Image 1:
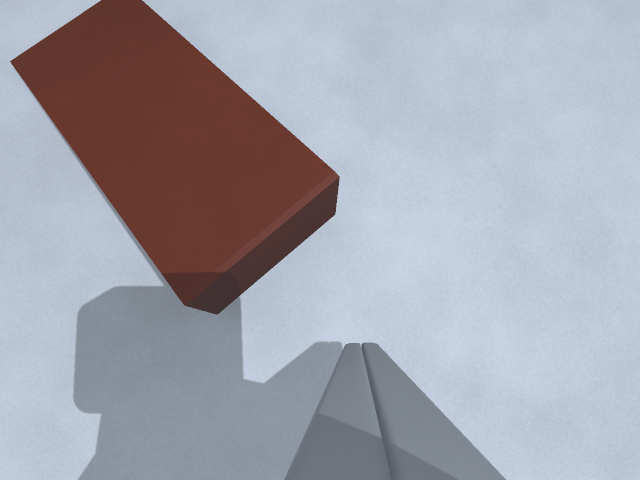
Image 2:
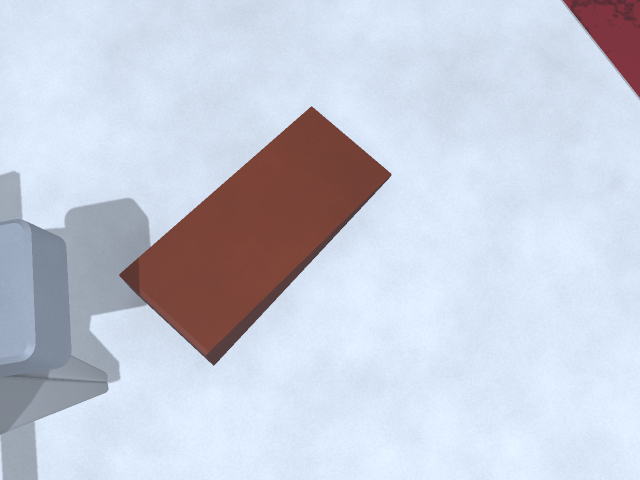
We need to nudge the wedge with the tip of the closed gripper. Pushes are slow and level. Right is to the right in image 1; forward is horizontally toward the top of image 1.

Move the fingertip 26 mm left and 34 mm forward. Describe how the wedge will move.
It slides along with almost no turn.

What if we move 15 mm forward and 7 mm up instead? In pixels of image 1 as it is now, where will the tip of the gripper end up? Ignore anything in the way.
[362, 287]

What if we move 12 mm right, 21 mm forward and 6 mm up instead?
[411, 260]
